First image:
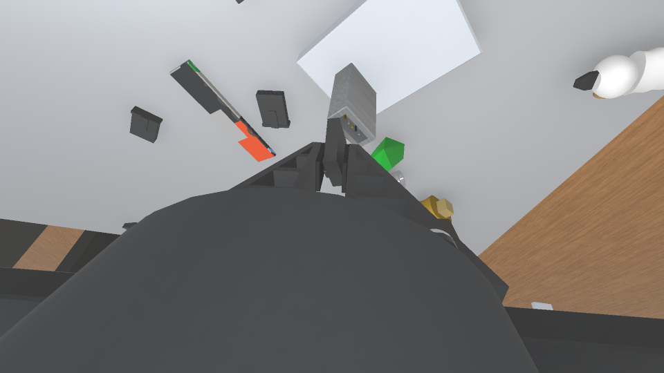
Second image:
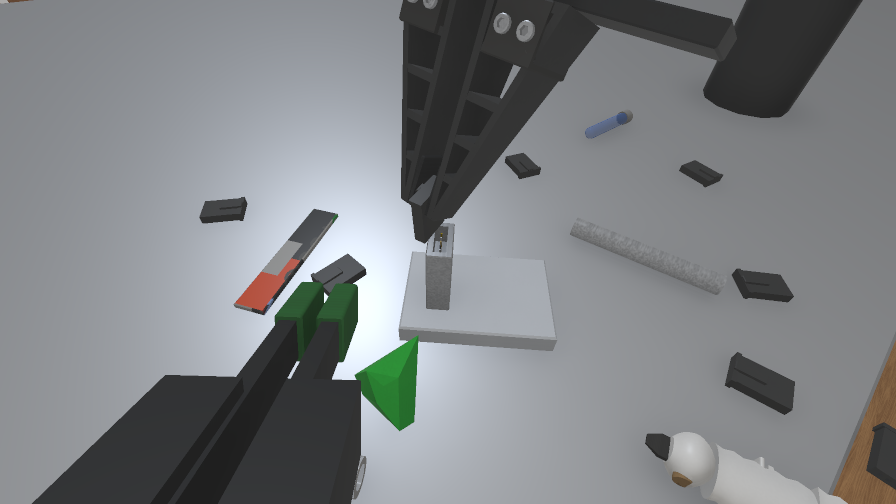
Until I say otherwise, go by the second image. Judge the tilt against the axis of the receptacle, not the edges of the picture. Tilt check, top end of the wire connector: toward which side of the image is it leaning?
Left
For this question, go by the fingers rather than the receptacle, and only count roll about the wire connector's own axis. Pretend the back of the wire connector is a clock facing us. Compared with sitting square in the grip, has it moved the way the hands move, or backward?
It has moved backward, 13°.
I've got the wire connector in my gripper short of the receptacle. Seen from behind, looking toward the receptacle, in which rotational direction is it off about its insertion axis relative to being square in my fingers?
Counter-clockwise
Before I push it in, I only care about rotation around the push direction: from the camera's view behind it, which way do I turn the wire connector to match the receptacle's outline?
Counterclockwise
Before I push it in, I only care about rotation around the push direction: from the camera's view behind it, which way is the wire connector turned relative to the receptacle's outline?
Clockwise
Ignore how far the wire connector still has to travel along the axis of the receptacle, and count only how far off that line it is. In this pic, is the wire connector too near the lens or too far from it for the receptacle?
Too far
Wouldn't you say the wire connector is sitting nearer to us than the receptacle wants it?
No
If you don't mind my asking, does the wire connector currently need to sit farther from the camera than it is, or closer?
closer
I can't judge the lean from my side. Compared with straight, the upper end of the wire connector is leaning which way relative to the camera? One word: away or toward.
toward
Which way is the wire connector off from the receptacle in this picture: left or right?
left
